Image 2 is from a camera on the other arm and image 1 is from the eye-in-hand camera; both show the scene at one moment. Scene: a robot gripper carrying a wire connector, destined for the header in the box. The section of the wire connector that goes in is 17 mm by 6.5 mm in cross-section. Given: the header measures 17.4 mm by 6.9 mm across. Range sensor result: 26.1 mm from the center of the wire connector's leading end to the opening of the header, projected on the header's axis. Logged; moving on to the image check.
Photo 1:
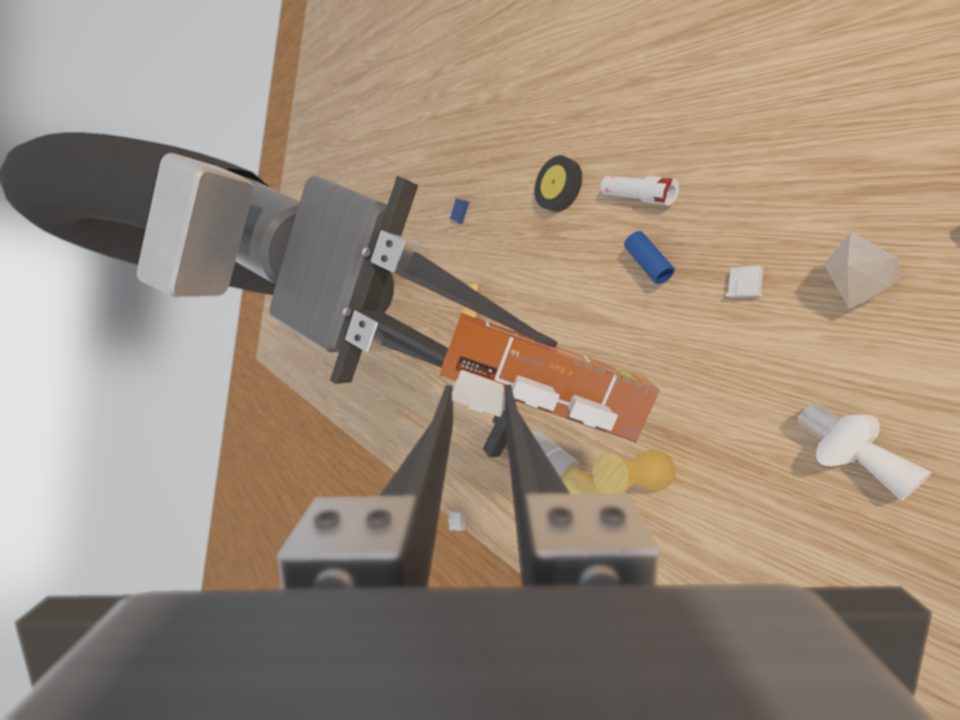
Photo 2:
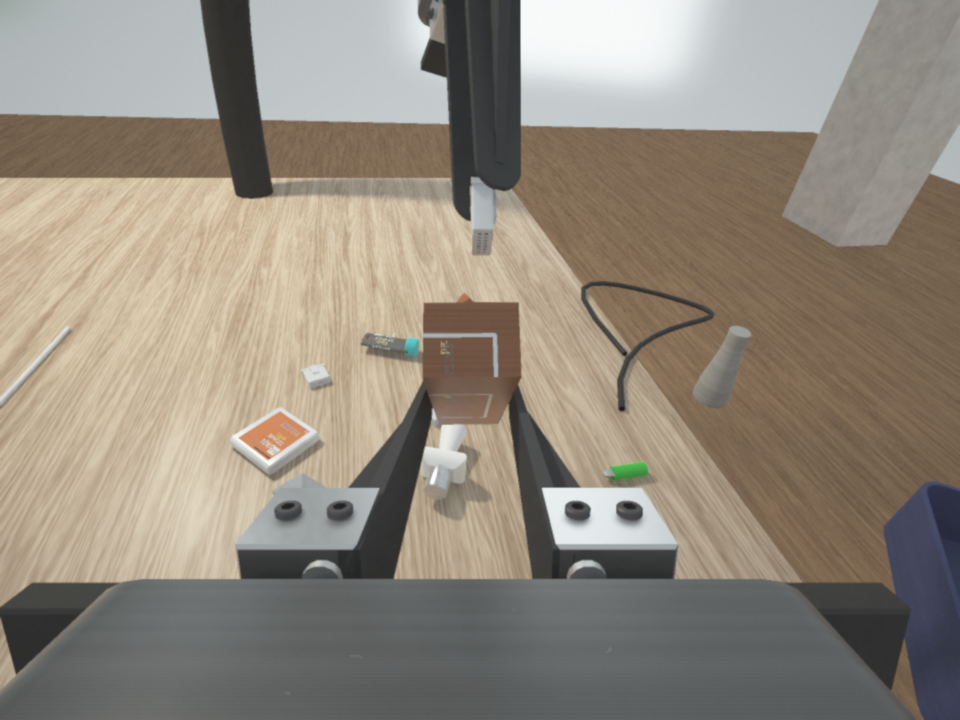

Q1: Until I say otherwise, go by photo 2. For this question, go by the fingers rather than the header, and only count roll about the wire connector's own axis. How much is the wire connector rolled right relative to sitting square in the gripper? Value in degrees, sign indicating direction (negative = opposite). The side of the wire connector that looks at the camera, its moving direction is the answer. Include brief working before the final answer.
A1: Across its leading end, its midline runs from (472, 243) to (492, 243)
Square in the fingers, that would run from (472, 241) to (491, 245)
So it's rolled about 21° left
So: -21
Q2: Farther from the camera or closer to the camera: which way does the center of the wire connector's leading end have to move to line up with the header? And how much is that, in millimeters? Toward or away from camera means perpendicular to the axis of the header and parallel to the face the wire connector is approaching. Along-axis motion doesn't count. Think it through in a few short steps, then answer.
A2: Photo 2: leading end at (482, 243), header at (486, 319)
Photo 1: leading end at (479, 385), header at (476, 369)
Let g be the gap along the axis, d the offset away from photo 2's camera, and s the offset to the right in photo 2
s ≈ -1.0 mm
In photo 2 it looks 24.1 mm out along the axis: 0.94 g - 0.34 d = 24.1
In photo 1 it looks 1.6 mm across the axis (right is positive): 0.95 d - 0.31 s = 1.6
Solving: g = 26.1 mm, d = 1.4 mm
So: 1.4 mm closer
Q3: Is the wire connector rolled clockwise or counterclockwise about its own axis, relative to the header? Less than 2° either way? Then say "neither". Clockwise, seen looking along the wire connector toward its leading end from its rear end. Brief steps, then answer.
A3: Across its leading end, its midline runs from (472, 243) to (492, 243)
Matched to the header, that would run from (472, 243) to (492, 243)
So it's rolled about 0°
So: neither
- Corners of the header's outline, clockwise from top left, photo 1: (460, 355), (498, 368), (492, 383), (454, 369)
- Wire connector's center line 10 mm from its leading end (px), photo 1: (479, 392)
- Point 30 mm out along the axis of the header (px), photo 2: (484, 230)
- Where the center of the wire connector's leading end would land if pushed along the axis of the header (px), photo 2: (483, 321)
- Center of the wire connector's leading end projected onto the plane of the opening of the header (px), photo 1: (480, 368)
